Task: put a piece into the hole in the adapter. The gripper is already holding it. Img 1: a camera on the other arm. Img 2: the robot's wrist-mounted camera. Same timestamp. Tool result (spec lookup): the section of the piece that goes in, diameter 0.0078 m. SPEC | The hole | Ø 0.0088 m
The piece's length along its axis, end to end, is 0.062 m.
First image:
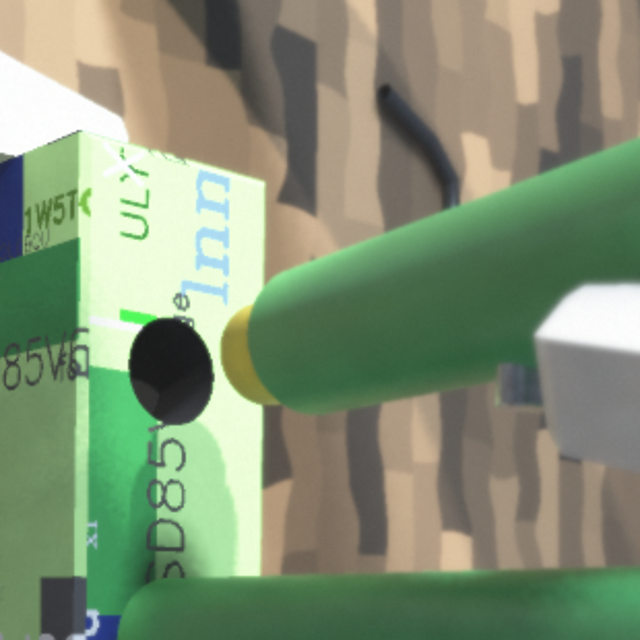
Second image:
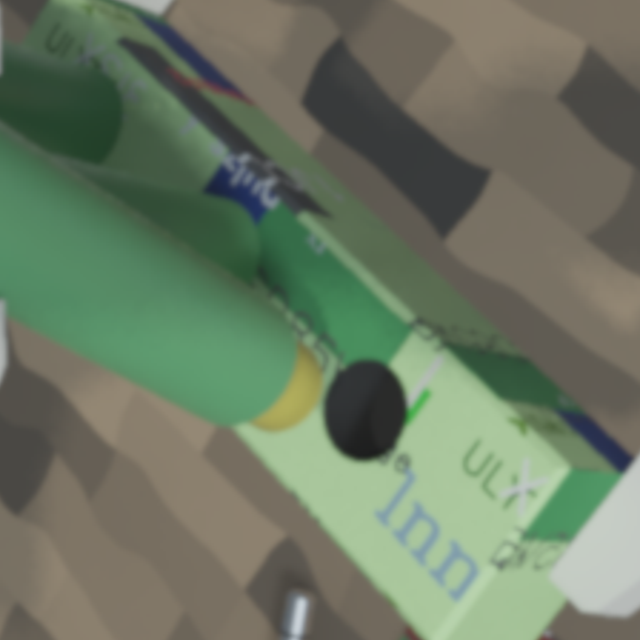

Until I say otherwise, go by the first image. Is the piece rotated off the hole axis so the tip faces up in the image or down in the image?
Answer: down
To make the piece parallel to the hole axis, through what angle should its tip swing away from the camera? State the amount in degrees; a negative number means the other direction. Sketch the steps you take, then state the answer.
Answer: Tip at [263, 355]
30 mm back along its center line: [502, 287]
If it were straight, that would be at [582, 293]
The difference has a component of 67.5 px toward the camera
At about 10.09 px/mm, that's 67.5 / 10.09 = 6.7 mm
Its rear end leans asin(6.7 / 30) = 13° that way, so its tip points away from the camera
So: -13
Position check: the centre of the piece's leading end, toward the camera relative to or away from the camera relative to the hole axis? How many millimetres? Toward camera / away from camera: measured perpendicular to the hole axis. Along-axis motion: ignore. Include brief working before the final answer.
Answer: The first image: tip at [263, 355], hole at [172, 371]
The second image: tip at [281, 386], hole at [364, 410]
Let g be the gap along the axis, d the offset away from the first image's camera, and s the offset downward in the first image
s ≈ 0.1 mm
In the first image it looks 7.0 mm out along the axis: 0.62 g + 0.78 d = 7.0
In the second image it looks -1.0 mm across the axis (down is positive): 0.96 d - 0.29 s = -1.0
Solving: g = 12.6 mm, d = -1.0 mm
So: toward, 1.0 mm
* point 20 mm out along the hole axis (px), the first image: [339, 338]
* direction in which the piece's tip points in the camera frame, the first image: [-0.51, -0.01, 0.86]
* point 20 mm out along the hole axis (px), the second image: [221, 390]
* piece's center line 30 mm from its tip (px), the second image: [80, 267]
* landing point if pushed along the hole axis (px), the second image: [367, 399]
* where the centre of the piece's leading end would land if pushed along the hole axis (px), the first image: [163, 374]
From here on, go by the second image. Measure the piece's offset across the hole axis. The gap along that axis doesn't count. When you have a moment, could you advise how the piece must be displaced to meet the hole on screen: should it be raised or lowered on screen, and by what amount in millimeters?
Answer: Lowered, 1.0 mm
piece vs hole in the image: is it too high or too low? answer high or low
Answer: high
